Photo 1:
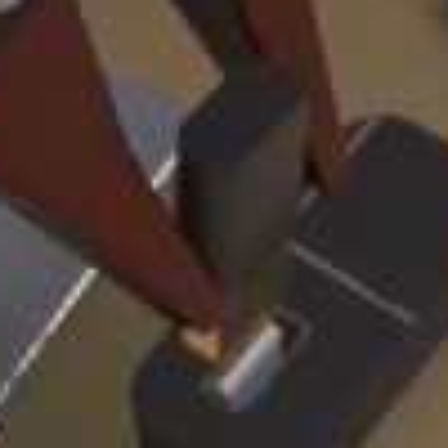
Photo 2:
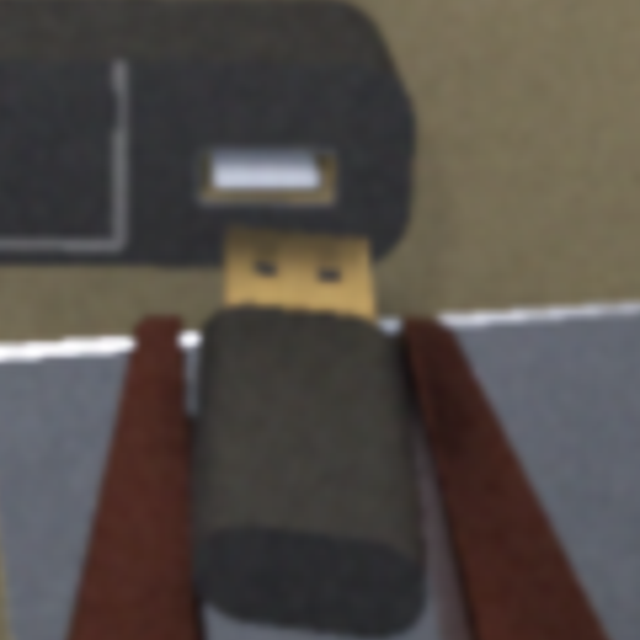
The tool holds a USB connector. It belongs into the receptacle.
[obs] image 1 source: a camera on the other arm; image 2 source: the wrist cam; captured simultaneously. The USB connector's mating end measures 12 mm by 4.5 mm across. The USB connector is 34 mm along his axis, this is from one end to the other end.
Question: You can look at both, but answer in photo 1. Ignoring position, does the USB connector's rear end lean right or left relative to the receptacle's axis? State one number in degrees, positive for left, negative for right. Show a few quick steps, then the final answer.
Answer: Tip at (234, 316)
30 mm back along its center line: (241, 137)
If it were straight, that would be at (219, 160)
The difference has a component of 23.9 px right
At about 10.42 px/mm, that's 23.9 / 10.42 = 2.3 mm
Its rear end leans asin(2.3 / 30) = 4° that way, so its tip points left
So: -4
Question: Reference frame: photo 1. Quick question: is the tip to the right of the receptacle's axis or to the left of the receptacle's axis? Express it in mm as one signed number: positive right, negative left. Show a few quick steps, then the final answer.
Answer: Tip at (234, 316), receptacle at (254, 358)
Gap along the axis ≈ 9.7 mm
Pushed straight in, it lands at (239, 360)
Its miss has a component of 15.5 px left
Scale that way ≈ 9.2 px/mm
Offset = 15.5 / 9.2 = 1.7 mm
So: -1.7
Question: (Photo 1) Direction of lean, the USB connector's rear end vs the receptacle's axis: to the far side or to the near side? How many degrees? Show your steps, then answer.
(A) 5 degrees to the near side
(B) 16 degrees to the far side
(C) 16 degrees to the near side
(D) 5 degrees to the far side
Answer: If it were straight, the USB connector would be seen about 30° from end-on
It's seen about 35° from end-on
Its rear end leans 35 - 30 = 5° to the far side, so its tip points to the near side
So: D
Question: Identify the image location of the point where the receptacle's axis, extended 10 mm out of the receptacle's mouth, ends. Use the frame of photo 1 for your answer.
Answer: (250, 312)
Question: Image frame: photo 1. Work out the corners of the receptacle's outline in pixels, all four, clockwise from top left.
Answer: (270, 306), (307, 329), (238, 412), (201, 388)
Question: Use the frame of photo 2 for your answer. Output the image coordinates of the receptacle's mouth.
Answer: (267, 176)
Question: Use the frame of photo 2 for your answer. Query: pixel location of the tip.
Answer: (294, 253)
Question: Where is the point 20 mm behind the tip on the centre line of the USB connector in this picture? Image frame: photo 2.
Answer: (301, 423)
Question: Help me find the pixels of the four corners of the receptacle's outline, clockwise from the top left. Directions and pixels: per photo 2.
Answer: (201, 151), (335, 153), (333, 201), (200, 200)
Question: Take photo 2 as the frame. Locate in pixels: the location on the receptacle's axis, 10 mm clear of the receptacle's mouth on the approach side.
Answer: (282, 243)
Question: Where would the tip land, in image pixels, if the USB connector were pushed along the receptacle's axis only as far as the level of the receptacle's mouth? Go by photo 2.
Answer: (279, 188)
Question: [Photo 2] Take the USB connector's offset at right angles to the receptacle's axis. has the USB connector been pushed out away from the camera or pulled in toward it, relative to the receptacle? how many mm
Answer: pushed out away from the camera, 1.5 mm
